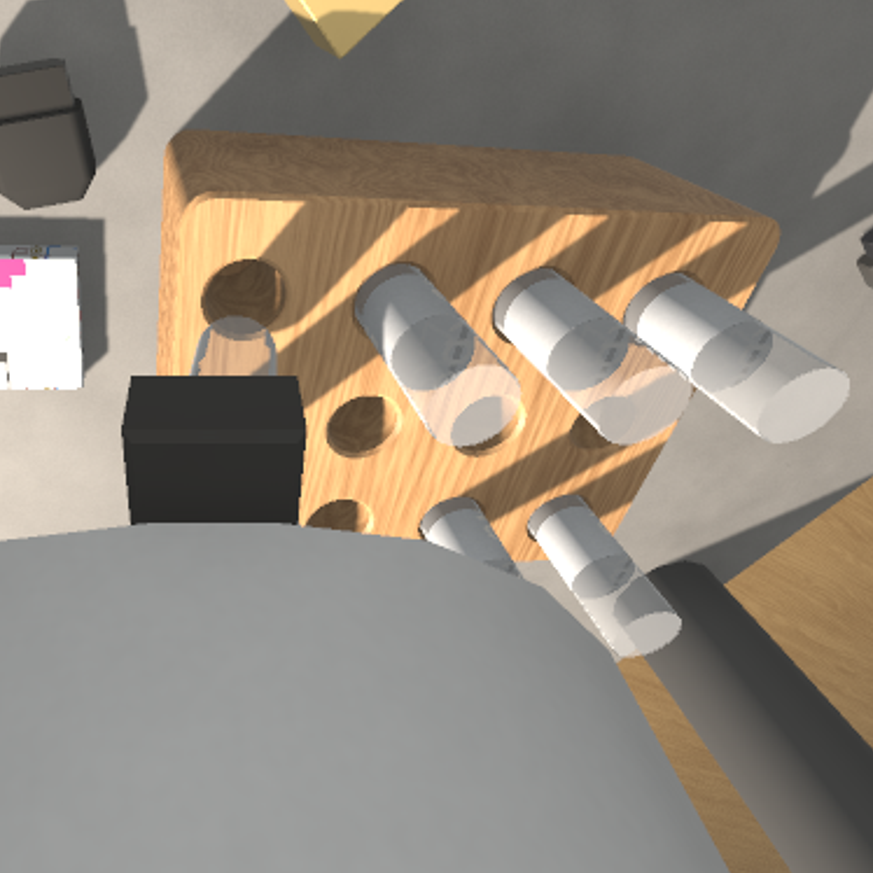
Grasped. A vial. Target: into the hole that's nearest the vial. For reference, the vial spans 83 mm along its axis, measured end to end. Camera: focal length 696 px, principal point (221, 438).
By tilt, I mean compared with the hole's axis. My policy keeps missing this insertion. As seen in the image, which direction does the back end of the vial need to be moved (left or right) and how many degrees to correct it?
Right, 9.1 degrees

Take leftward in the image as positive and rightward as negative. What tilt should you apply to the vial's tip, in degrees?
9.1°

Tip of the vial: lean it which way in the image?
Left

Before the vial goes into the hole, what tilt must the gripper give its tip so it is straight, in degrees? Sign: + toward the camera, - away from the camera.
+9.3°

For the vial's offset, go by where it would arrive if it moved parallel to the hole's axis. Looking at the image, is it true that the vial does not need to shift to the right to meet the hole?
No

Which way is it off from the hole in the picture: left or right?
Left

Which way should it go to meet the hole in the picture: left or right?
Right

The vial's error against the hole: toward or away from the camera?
Away

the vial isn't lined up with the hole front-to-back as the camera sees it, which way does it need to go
forward, toward the camera
